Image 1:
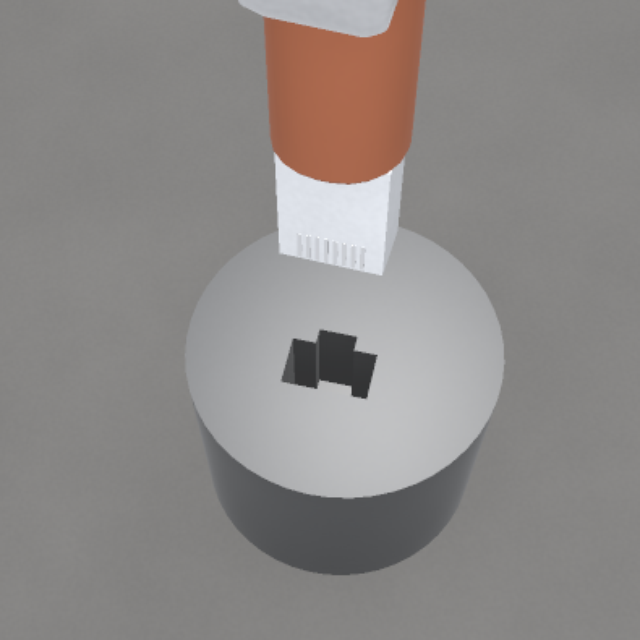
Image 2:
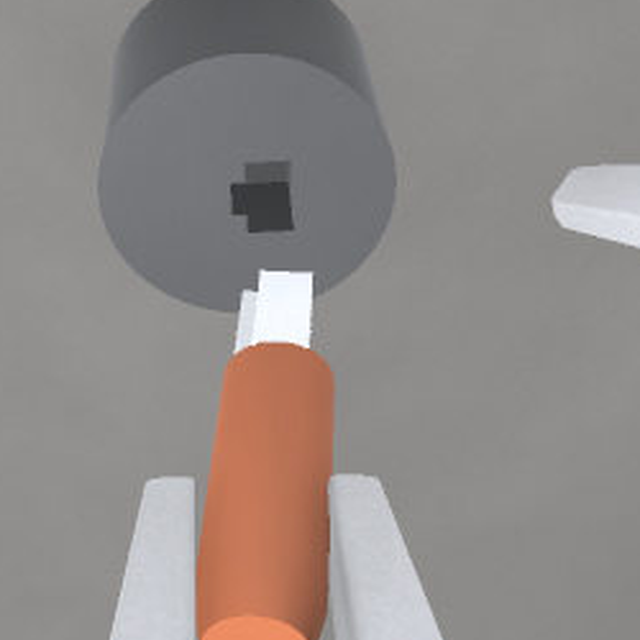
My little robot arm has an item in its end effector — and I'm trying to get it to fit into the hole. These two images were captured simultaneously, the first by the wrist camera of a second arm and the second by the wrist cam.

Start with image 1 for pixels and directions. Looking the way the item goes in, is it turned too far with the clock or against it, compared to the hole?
With it
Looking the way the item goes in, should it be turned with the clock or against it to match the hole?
Against it
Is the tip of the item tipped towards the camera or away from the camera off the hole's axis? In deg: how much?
Towards, 7 deg
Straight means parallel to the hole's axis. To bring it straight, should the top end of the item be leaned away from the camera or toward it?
Lean it 7 degrees toward the camera.
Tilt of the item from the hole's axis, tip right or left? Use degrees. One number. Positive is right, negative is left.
0
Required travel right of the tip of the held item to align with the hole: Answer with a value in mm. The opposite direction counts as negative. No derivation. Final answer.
-1
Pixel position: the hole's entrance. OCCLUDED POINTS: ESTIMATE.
(329, 368)
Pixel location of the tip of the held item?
(338, 243)
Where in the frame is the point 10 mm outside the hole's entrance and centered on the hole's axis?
(330, 330)
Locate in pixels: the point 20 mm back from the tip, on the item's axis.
(342, 94)
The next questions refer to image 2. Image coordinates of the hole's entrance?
(269, 197)
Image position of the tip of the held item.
(285, 307)
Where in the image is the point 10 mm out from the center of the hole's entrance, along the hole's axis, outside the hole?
(273, 232)
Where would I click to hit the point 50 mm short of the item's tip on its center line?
(258, 618)
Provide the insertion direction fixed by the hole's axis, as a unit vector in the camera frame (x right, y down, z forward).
[-0.01, -0.52, 0.85]
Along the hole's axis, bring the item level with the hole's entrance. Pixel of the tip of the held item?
(273, 191)
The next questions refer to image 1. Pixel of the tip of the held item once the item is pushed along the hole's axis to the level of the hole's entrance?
(334, 373)
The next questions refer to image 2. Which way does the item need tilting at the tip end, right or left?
Left
